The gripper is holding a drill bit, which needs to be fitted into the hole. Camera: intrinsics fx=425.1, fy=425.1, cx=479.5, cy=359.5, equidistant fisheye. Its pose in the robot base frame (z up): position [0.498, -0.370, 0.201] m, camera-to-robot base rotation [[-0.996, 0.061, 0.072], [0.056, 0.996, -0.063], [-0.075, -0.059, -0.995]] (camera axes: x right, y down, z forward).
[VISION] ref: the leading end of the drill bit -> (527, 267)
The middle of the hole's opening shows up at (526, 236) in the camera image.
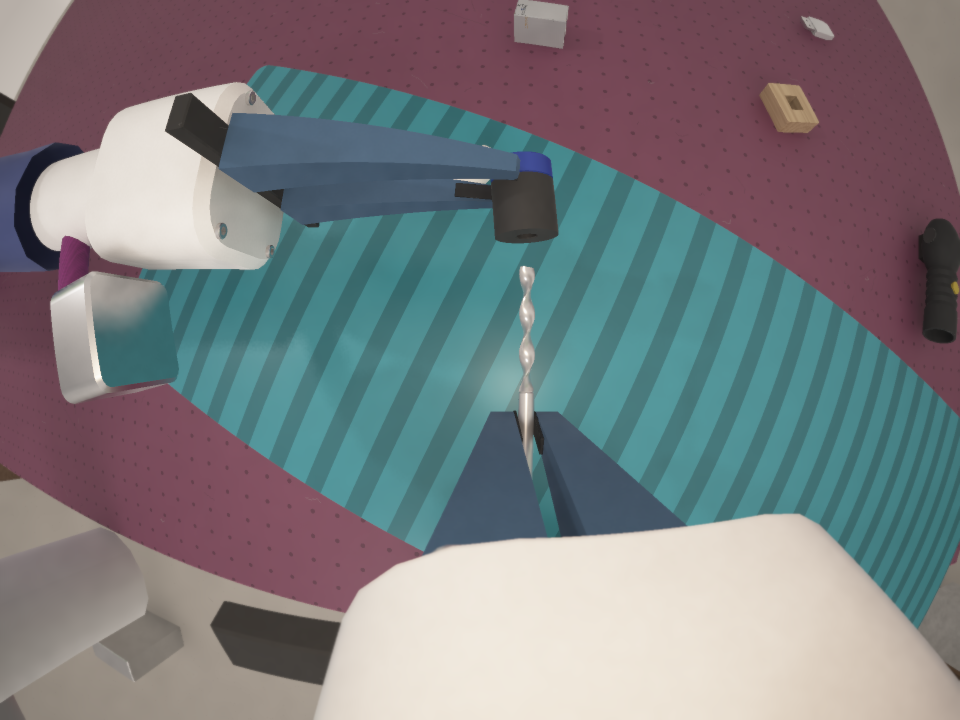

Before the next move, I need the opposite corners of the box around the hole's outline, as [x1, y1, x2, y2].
[516, 233, 537, 238]
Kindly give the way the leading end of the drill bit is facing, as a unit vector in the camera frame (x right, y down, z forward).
[0.02, -1.00, 0.04]
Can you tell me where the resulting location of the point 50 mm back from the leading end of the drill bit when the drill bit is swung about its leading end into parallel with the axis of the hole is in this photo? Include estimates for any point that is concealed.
(537, 437)
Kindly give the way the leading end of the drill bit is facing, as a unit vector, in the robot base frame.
[-0.07, -1.00, 0.01]
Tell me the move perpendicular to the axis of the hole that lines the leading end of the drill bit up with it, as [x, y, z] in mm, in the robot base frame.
[-0.8, -0.3, -2.4]
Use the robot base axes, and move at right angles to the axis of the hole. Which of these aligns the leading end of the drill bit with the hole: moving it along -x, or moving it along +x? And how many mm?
-x, 0.8 mm
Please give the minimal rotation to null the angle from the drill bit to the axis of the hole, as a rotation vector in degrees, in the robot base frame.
[-6, 0, 4]
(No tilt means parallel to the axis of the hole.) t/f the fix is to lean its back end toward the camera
false
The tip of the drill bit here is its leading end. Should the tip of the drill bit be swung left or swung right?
It should be swung left.
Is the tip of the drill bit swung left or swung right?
It's swung right.
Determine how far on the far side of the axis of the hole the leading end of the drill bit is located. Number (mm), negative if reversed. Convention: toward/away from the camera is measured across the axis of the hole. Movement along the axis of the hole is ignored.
-2.4
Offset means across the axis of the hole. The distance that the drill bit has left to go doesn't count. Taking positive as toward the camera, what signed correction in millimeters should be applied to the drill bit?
-2.4 mm
